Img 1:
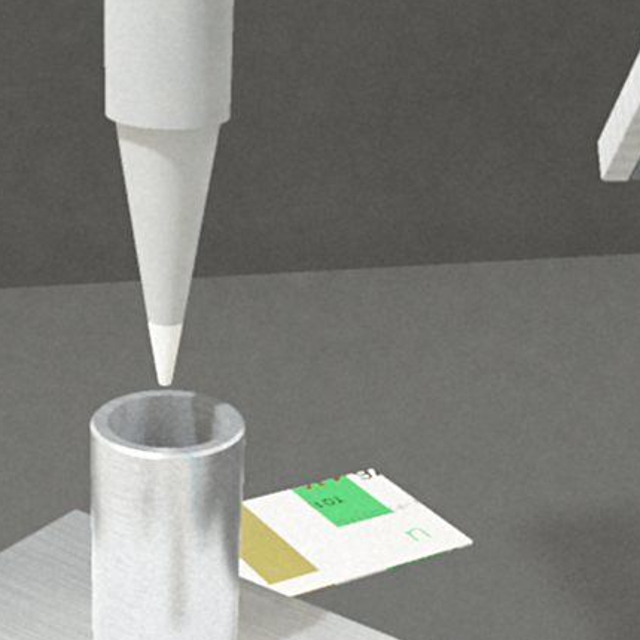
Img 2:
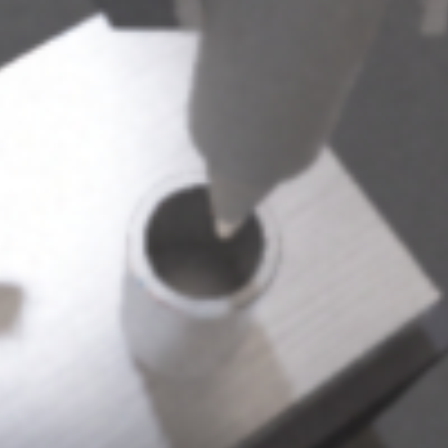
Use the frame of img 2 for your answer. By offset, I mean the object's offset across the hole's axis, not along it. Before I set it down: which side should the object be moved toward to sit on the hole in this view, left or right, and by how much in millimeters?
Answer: Left, 2 millimeters
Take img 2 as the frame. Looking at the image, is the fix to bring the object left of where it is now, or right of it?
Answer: The fix is to bring it left.
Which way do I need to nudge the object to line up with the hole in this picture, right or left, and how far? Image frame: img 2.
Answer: Left, 2 mm
